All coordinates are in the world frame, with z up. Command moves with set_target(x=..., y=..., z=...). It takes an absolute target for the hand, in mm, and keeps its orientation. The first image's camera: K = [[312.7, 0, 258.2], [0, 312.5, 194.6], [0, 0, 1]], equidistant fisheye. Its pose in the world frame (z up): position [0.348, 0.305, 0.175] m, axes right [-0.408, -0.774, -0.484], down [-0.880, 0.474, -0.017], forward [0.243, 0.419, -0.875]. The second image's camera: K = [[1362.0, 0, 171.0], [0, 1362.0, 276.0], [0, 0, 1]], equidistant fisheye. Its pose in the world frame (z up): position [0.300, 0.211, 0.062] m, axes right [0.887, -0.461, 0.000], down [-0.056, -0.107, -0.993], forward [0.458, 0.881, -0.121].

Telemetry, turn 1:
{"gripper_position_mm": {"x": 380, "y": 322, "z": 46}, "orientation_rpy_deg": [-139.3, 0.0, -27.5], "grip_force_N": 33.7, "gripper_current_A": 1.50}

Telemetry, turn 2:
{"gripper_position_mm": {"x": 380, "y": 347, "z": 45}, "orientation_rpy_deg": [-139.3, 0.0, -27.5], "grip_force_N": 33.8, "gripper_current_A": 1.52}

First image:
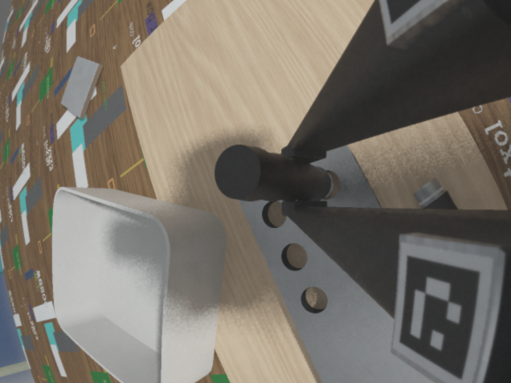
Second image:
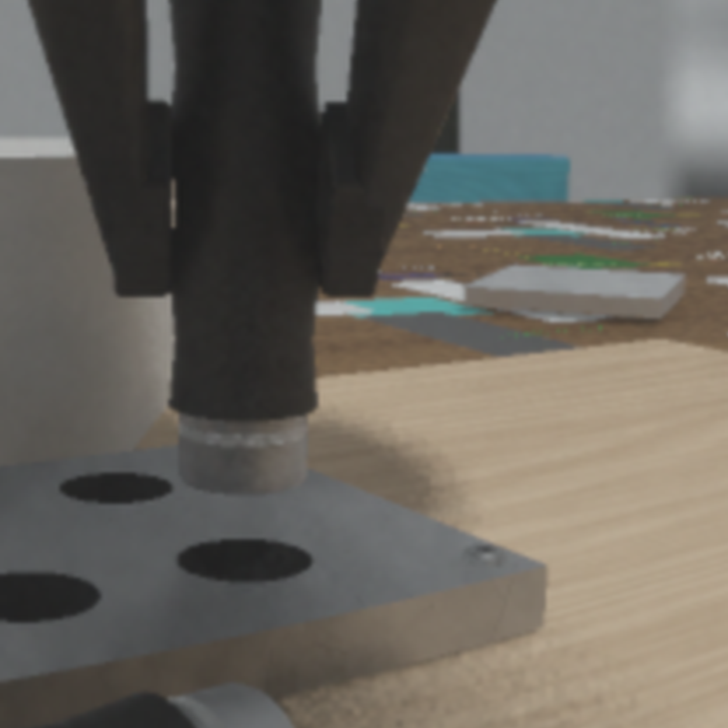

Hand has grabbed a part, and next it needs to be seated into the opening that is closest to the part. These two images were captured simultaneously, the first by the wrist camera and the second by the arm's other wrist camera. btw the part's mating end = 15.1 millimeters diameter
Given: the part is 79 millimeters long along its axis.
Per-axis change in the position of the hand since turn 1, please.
{"x": 0, "y": 25, "z": -1}
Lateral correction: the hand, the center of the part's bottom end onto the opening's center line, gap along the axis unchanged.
set_target(x=380, y=347, z=45)
